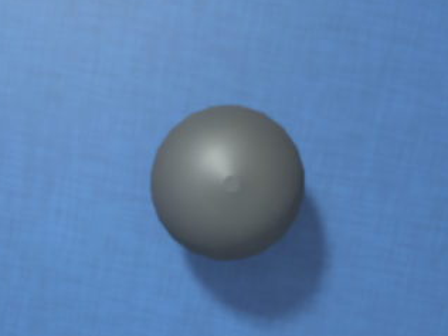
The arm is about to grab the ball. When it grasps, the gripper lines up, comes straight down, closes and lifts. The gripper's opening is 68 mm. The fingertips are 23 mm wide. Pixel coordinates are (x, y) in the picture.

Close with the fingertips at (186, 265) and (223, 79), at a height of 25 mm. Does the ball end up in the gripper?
Yes.
